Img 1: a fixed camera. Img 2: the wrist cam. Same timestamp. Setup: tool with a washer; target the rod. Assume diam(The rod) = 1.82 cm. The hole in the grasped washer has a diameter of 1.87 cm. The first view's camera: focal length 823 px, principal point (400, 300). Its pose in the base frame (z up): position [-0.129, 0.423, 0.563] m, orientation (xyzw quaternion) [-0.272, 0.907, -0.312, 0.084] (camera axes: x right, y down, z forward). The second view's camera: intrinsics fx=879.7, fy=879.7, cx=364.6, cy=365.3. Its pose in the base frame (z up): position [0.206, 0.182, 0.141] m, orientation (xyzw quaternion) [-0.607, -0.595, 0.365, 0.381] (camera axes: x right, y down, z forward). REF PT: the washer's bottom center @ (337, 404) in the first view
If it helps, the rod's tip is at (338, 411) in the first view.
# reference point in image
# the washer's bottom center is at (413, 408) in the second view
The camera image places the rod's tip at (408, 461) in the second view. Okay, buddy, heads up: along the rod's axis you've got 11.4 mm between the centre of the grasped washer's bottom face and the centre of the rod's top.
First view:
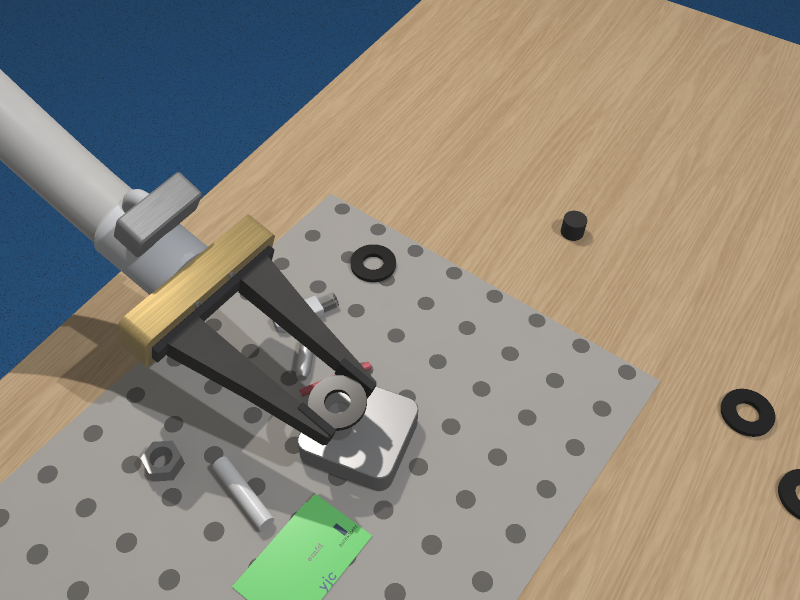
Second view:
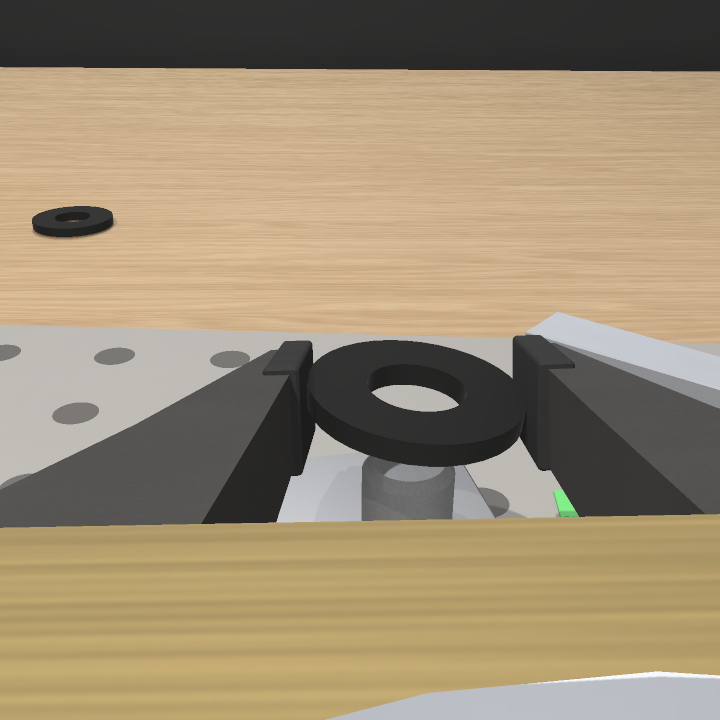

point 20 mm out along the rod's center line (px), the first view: (337, 396)
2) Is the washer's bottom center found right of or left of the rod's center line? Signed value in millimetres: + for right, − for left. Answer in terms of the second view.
0.6
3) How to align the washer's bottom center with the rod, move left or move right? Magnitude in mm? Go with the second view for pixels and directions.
left, 0.6 mm
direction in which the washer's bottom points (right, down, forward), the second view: [-0.10, 0.89, 0.44]
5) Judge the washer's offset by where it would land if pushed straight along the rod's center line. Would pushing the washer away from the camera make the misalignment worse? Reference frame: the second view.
Yes
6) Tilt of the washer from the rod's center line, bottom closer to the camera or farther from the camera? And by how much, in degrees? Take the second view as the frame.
0 deg
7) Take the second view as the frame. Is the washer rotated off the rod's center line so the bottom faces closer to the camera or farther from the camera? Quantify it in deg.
0 deg
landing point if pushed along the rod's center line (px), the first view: (338, 412)
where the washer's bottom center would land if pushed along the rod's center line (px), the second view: (411, 459)
